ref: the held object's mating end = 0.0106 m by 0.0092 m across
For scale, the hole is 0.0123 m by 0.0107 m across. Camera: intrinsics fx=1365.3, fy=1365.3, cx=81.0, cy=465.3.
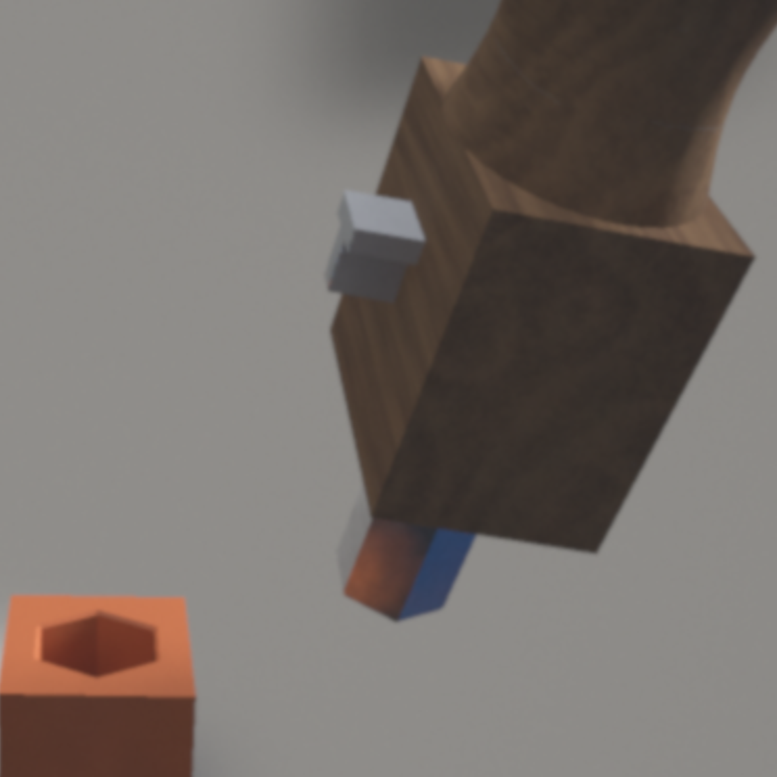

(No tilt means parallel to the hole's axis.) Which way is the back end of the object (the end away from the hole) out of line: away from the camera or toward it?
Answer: Toward it
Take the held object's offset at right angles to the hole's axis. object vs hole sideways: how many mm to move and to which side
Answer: 26.0 mm, left
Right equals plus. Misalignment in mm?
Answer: 26.0 mm
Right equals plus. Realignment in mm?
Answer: -26.0 mm
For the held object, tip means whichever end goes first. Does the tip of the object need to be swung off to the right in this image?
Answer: Yes.
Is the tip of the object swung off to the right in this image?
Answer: No.
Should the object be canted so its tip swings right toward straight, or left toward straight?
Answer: Right
